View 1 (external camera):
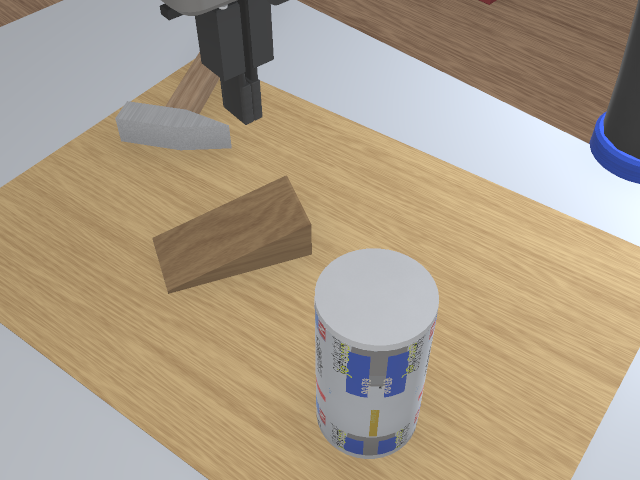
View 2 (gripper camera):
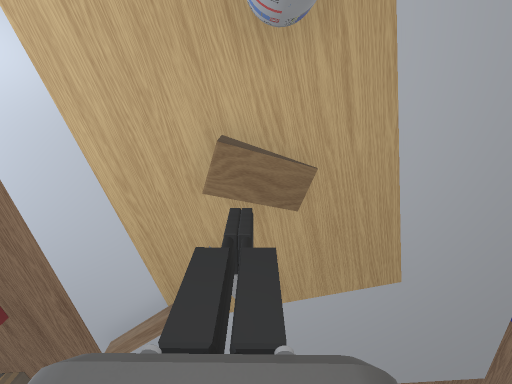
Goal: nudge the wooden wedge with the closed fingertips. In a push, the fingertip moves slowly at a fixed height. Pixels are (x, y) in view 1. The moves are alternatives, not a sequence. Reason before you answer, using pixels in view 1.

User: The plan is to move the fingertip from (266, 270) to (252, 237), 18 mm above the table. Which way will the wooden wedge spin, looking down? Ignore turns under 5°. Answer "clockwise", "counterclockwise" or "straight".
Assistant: Center of mass: (249, 232)
Looking along the push, its line passes 1 mm left of the center of mass.
That leaves almost no lever to turn it.
Answer: straight

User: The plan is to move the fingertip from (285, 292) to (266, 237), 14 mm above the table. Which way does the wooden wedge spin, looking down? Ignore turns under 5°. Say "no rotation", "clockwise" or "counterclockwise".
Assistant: Center of mass: (249, 232)
Looking along the push, its line passes 11 mm right of the center of mass.
Pushing on the right turns it counterclockwise.
Answer: counterclockwise

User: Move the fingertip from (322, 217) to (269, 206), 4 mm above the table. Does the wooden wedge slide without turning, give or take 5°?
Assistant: Center of mass: (249, 232)
Looking along the push, its line passes 39 mm right of the center of mass.
Pushing on the right turns it counterclockwise.
Answer: No.
